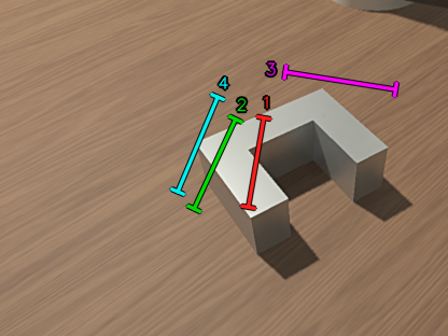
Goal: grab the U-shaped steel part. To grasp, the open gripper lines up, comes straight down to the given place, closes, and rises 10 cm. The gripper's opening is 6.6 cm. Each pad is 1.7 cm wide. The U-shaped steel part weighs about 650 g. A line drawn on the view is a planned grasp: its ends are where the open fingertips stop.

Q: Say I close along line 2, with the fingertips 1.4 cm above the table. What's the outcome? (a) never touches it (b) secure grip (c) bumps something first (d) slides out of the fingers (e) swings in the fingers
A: d
